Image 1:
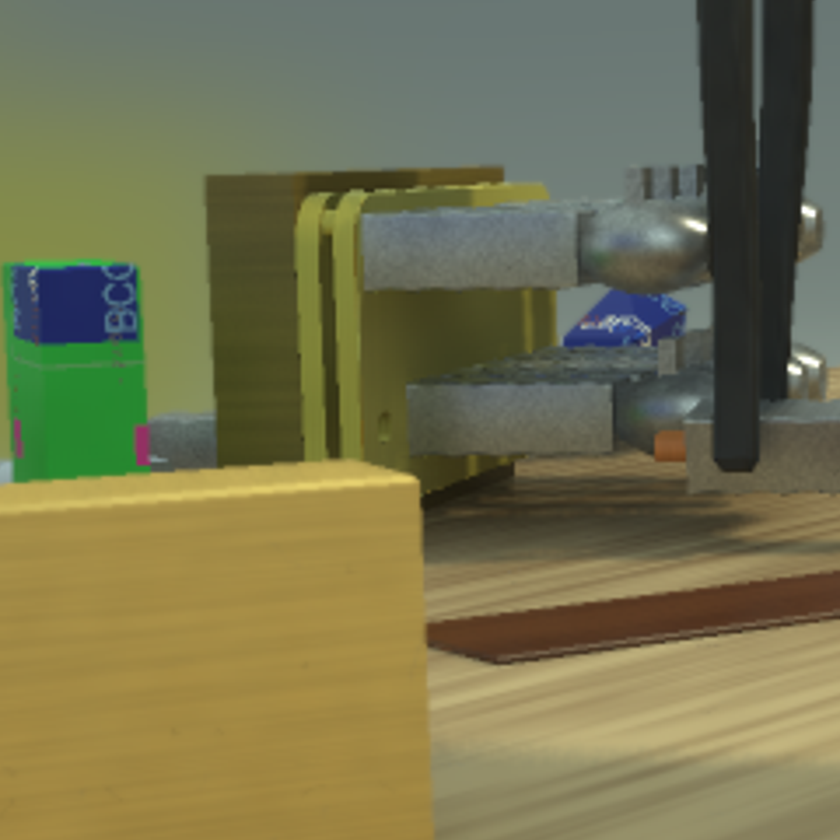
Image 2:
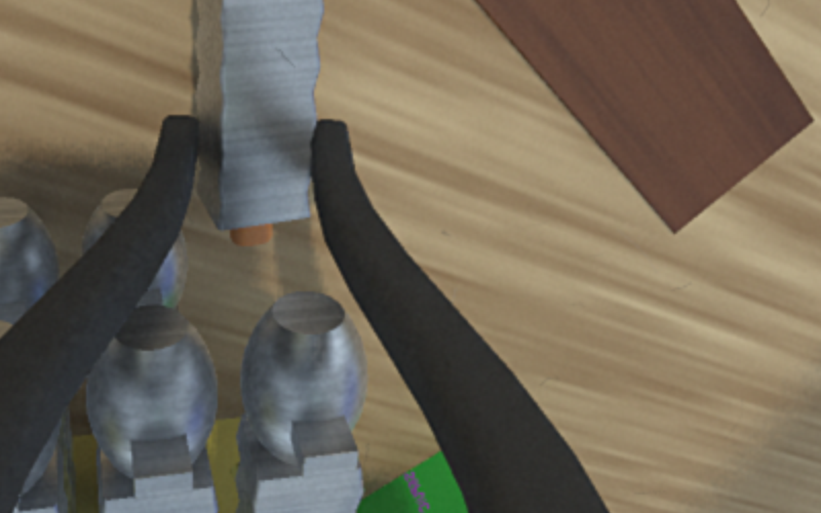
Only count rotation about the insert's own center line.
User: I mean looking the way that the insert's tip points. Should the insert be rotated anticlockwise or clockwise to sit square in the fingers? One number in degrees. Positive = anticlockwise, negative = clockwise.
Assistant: -20
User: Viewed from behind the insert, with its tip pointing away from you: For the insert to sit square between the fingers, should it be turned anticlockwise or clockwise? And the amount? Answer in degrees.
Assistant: 20° clockwise
